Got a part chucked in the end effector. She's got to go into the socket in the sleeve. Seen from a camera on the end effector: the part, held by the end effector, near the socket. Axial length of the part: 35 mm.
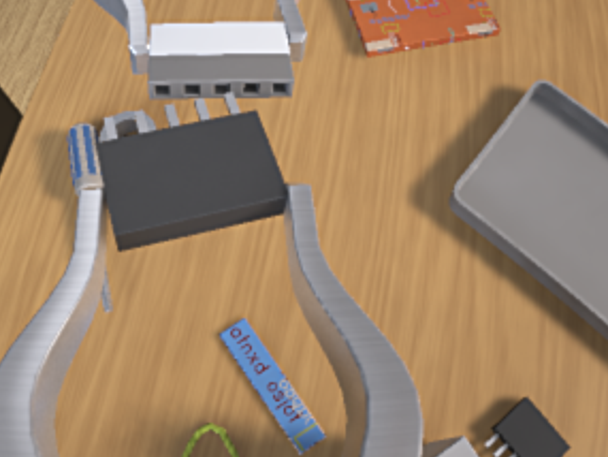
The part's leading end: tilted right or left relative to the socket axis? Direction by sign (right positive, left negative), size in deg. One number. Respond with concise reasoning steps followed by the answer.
Leading end at [169, 107]
30 mm back along its center line: [197, 204]
If it were straight, that would be at [168, 204]
The difference has a component of 29.3 px right
At about 4.29 px/mm, that's 29.3 / 4.29 = 6.8 mm
Its back end leans asin(6.8 / 30) = 13° that way, so its leading end points left
=> -13
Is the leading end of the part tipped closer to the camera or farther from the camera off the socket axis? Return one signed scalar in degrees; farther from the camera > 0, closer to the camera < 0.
-3
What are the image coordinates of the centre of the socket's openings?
[221, 90]
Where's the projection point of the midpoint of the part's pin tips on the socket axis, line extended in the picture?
[222, 110]
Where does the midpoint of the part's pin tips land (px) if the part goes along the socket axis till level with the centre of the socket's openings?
[169, 87]
